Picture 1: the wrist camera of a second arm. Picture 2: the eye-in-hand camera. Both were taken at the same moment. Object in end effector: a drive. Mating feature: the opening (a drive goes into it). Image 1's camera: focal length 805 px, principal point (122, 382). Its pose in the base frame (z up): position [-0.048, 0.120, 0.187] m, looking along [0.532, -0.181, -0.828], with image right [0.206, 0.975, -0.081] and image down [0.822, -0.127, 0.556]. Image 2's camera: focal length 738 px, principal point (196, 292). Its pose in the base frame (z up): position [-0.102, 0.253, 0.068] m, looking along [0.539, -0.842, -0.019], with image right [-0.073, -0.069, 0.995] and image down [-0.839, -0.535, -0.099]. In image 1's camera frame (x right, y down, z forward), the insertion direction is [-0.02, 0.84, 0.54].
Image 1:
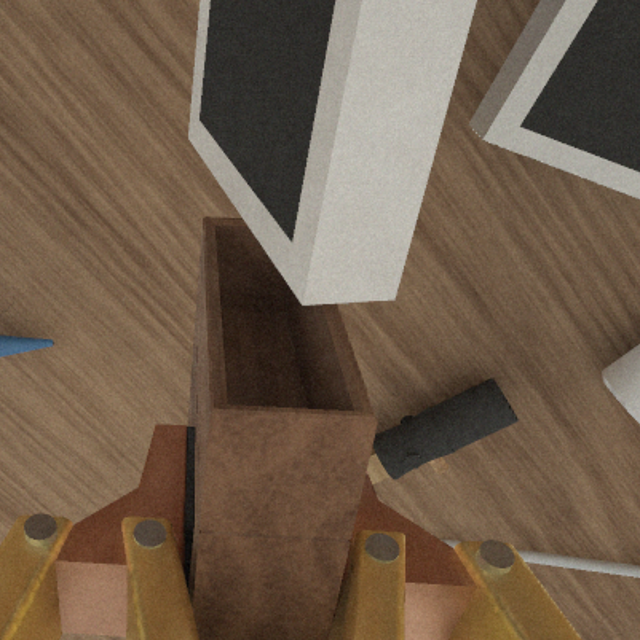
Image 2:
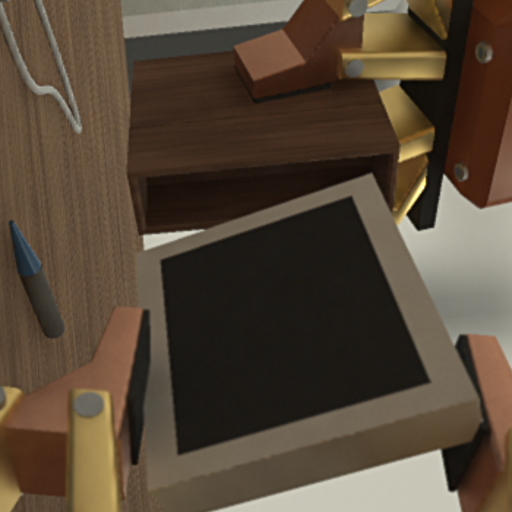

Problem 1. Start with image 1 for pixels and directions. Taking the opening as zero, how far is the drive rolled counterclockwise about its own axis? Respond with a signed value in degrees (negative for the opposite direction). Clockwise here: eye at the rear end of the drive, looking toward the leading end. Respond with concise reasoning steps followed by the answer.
Across its leading end, its midline runs from (234, 206) to (310, 203)
Matched to the opening, that would run from (232, 202) to (312, 207)
So it's rolled about 14° counterclockwise
So: 14
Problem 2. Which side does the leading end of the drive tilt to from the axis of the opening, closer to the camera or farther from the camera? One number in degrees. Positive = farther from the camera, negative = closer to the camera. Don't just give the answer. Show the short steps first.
If it were straight, the drive would be seen about 70° from end-on
It's seen about 67° from end-on
Its rear end leans 70 - 67 = 3° closer to the camera, so its leading end points farther from the camera
So: 3
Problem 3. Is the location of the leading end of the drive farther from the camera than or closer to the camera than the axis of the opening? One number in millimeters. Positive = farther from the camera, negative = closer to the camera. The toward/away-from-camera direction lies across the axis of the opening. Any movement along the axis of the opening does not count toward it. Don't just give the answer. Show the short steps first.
Image 1: leading end at (272, 205), opening at (270, 294)
Image 2: leading end at (257, 232), opening at (263, 193)
Let g be the gap along the axis, d the offset away from image 1's camera, and s the offset to the right in image 1
s ≈ -1.3 mm
In image 1 it looks 12.2 mm out along the axis: 0.9 g + 0.43 d = 12.2
In image 2 it looks -2.7 mm across the axis (right is positive): -0.97 d + 0.23 s = -2.7
Solving: g = 12.4 mm, d = 2.5 mm
So: 2.5
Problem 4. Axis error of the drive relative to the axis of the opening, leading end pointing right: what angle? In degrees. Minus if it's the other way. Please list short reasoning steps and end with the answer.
Leading end at (272, 205)
20 mm back along its center line: (296, 54)
If it were straight, that would be at (291, 51)
The difference has a component of 5.6 px right
At about 8.16 px/mm, that's 5.6 / 8.16 = 0.7 mm
Its rear end leans asin(0.7 / 20) = 2° that way, so its leading end points left
So: -2
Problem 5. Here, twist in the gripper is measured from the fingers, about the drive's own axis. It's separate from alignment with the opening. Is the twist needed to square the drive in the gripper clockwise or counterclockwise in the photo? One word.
clockwise
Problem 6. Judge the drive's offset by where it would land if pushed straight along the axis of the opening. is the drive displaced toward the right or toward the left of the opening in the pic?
toward the left
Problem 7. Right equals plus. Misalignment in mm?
-1.3 mm
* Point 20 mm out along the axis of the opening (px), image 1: (288, 156)
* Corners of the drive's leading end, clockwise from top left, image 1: (188, 139), (252, 137), (394, 300), (302, 306)
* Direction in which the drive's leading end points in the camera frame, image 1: [-0.04, 0.81, 0.59]
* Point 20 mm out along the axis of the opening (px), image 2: (272, 251)
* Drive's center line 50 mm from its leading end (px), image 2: (302, 414)
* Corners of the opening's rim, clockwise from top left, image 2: (137, 180), (390, 155), (384, 206), (146, 229)
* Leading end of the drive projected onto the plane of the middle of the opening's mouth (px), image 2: (252, 198)
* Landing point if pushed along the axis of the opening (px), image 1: (262, 286)
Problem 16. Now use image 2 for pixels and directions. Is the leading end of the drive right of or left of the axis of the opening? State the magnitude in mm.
Left, 2.7 mm
